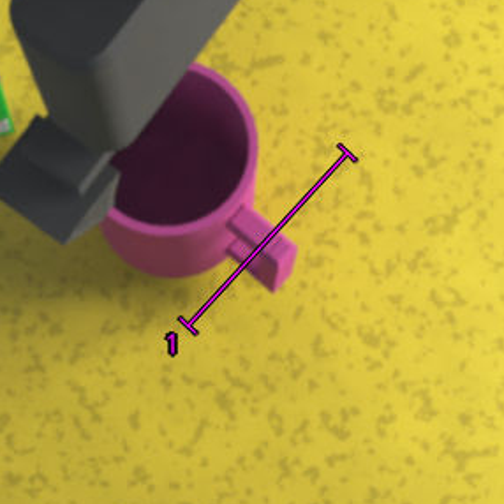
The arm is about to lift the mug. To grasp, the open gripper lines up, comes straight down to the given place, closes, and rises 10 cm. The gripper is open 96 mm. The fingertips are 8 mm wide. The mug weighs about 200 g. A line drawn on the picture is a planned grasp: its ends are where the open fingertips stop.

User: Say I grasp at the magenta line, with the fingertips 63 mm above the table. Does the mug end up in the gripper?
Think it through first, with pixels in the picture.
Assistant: Open fingertips: (188, 325) and (347, 153)
Way in: clear.
The fingers overlap it by 17 mm from their tips.
Width at the pads: 12 mm
Once gripped, the pads press on it head-on.
Weight: about 200 g
Center of mass: (182, 188), 45 mm horizontally from the middle of where it's gripped
The pads can hold that.
Answer: Yes.
